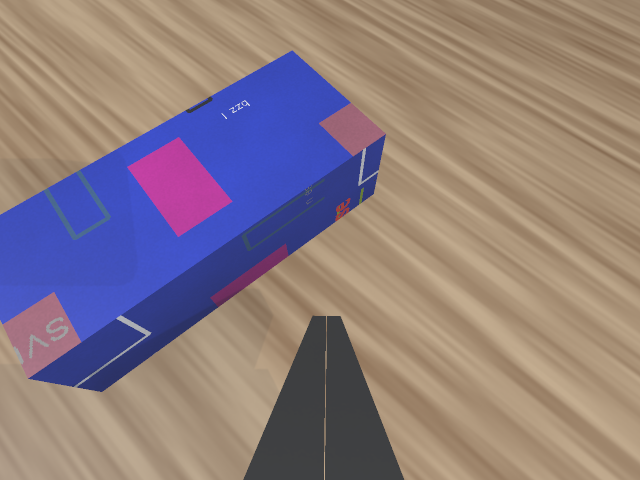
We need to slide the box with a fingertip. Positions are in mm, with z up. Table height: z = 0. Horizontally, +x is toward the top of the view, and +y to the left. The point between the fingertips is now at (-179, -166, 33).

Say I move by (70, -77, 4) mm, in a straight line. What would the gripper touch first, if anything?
Nothing

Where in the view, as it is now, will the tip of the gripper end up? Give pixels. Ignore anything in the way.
(554, 116)
